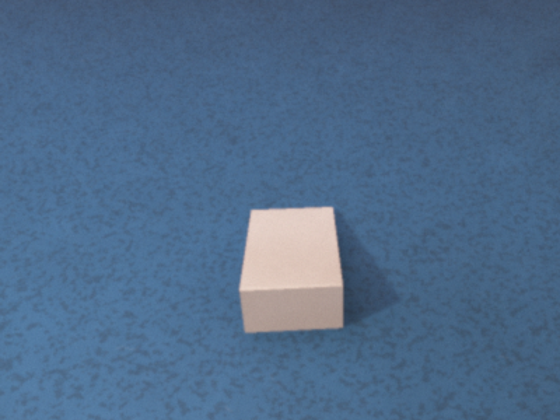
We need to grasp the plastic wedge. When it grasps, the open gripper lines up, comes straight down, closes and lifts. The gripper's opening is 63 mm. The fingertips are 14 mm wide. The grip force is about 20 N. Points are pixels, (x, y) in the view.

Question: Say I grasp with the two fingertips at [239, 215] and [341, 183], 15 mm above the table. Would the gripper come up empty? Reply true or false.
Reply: true
